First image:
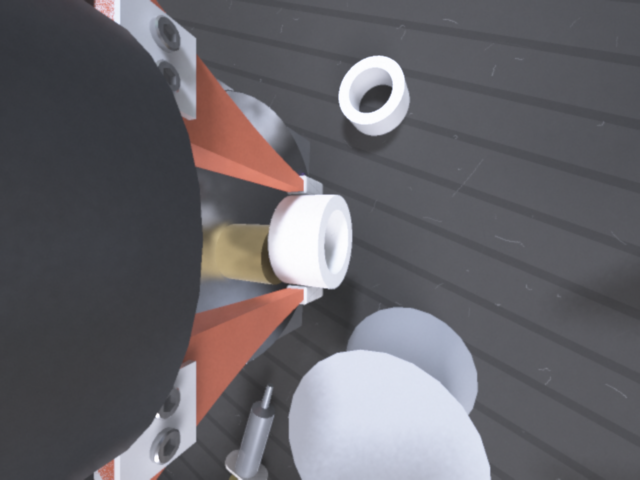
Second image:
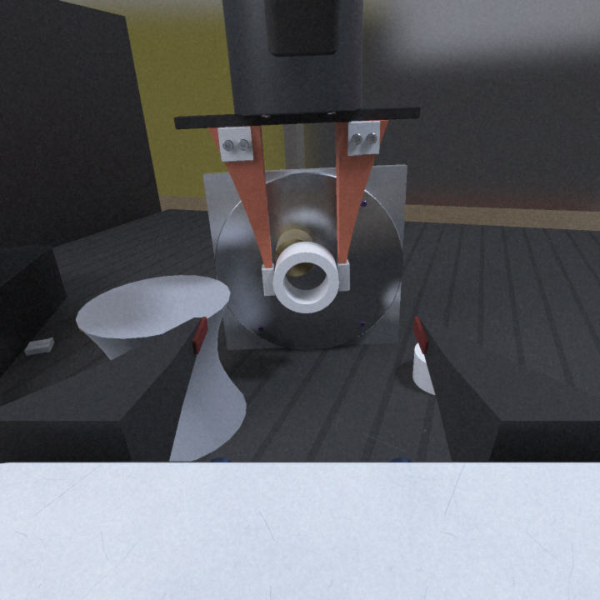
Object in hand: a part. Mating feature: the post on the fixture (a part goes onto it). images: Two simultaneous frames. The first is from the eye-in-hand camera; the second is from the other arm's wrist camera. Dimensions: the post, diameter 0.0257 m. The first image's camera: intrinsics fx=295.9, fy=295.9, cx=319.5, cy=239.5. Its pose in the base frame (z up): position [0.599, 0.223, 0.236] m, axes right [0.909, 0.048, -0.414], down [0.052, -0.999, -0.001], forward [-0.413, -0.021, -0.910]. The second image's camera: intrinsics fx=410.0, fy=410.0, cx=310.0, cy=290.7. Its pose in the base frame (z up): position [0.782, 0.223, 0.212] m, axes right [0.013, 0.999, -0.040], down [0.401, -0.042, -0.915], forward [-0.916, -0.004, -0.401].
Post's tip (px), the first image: (278, 254)
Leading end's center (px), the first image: (292, 239)
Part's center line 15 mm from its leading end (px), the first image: (322, 241)
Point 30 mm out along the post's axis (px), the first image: (343, 260)
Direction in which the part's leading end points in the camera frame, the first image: [-0.91, -0.05, 0.41]
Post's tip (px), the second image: (294, 258)
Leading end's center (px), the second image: (305, 270)
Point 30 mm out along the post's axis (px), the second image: (293, 274)
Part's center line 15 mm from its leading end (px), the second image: (306, 279)
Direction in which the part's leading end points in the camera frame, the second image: [-0.01, -0.40, 0.92]
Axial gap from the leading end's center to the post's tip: 2.0 mm
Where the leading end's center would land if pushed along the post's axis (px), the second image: (305, 269)
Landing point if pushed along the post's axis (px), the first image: (288, 239)
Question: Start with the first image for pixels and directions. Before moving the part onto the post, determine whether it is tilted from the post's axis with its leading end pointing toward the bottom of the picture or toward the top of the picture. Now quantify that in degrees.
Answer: 0°
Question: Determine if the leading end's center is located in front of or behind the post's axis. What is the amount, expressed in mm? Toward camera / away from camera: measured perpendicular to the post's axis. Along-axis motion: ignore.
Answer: 8.0 mm behind
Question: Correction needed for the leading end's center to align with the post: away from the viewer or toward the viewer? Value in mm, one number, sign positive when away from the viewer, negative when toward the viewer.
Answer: -8.0
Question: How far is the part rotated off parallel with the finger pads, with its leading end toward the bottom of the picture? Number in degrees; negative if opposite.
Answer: -3
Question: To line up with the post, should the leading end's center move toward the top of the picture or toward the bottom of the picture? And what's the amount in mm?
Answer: 7.4 mm down
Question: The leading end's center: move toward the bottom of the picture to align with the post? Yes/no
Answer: Yes
